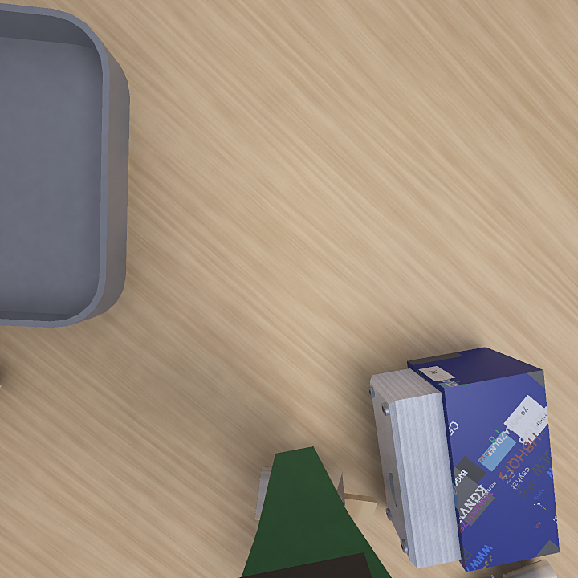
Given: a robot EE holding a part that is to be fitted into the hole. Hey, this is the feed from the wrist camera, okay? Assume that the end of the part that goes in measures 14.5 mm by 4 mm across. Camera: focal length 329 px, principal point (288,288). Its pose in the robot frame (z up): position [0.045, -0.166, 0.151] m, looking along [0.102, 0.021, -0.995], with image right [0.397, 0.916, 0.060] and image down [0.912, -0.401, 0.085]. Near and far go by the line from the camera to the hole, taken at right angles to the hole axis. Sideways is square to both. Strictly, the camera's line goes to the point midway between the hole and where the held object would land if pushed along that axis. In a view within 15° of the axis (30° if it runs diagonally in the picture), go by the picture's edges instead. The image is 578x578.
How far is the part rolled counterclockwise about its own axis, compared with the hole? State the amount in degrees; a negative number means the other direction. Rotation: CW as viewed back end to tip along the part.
-21
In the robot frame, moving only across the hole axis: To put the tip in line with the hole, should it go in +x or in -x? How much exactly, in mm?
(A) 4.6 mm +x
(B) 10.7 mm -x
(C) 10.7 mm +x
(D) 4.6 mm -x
D
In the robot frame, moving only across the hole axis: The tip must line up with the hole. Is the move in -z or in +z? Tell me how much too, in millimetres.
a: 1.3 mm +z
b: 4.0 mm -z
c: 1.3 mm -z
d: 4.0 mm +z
b
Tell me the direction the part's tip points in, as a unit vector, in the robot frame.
[0.51, 0.85, 0.07]
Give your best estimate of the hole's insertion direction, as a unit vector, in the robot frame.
[0.25, 0.97, 0.00]
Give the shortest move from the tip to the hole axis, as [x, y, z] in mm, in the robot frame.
[-4.6, 1.2, -4.0]
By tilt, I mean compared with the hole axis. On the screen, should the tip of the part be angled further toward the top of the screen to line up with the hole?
Yes
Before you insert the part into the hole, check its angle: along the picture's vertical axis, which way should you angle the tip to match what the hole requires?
Up
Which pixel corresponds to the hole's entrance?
(392,486)
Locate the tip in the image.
(372,508)
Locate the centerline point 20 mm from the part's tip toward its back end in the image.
(326,502)
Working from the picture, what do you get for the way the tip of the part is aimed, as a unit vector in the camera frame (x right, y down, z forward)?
[0.99, 0.13, 0.00]
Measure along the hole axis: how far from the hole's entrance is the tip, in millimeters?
10.6 mm
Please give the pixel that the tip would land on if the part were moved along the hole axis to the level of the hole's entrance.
(397,503)
